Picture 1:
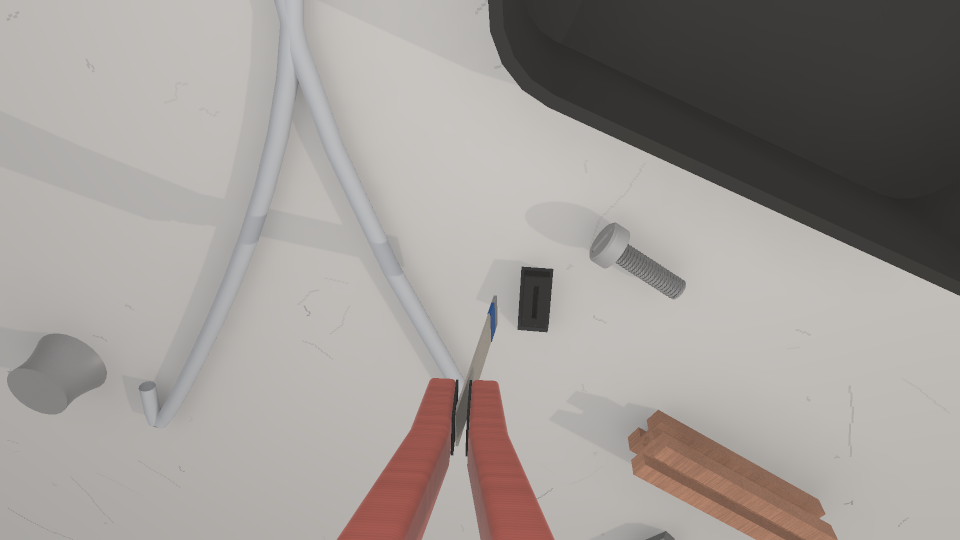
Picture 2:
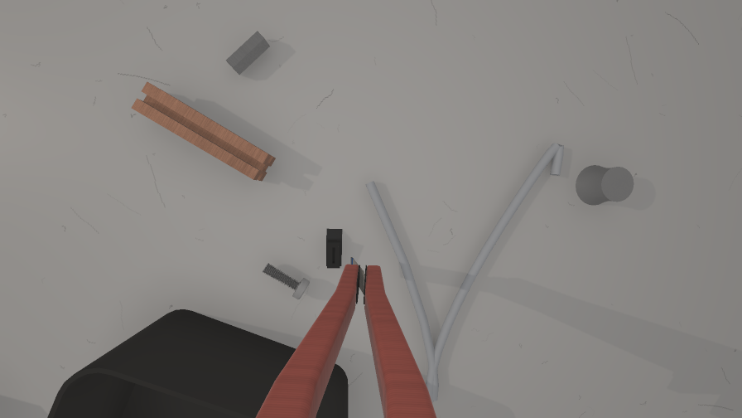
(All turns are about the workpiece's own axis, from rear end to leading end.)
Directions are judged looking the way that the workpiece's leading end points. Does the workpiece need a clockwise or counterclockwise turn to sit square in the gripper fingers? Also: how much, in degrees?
4° clockwise
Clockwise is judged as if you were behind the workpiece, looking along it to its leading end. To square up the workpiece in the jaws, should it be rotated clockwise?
yes
